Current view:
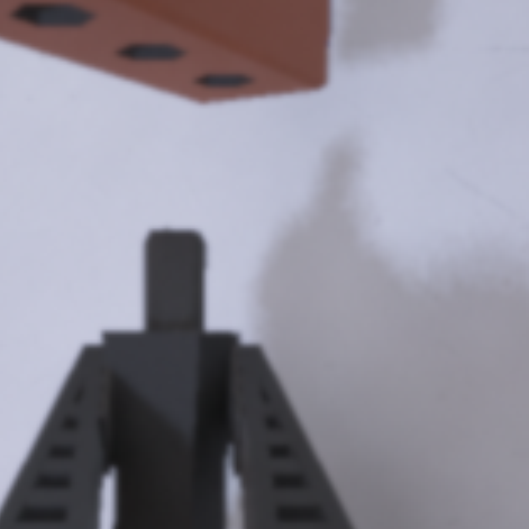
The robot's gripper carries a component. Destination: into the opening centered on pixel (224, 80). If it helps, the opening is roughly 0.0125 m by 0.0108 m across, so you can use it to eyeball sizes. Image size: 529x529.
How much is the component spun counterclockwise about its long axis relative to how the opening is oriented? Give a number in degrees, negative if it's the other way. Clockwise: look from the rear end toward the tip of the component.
-9
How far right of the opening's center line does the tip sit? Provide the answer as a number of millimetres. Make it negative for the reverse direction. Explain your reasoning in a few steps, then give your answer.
Tip at (175, 230), opening at (224, 80)
Gap along the axis ≈ 27.6 mm
Pushed straight in, it lands at (175, 77)
Its miss has a component of 48.6 px left
Scale that way ≈ 5.45 px/mm
Offset = 48.6 / 5.45 = 8.9 mm
Answer: -8.9
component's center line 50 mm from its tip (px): (171, 496)
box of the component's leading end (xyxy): [151, 228, 199, 232]
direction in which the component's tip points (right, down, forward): [0.01, -1.00, -0.07]
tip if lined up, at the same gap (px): (223, 231)
